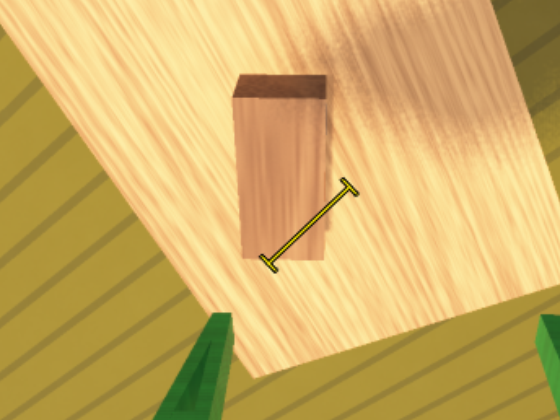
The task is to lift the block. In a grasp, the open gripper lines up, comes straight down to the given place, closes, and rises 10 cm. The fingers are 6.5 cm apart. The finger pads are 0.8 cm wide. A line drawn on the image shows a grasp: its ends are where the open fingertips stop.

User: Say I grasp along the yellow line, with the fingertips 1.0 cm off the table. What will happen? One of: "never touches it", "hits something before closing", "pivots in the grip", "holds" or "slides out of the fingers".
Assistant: slides out of the fingers
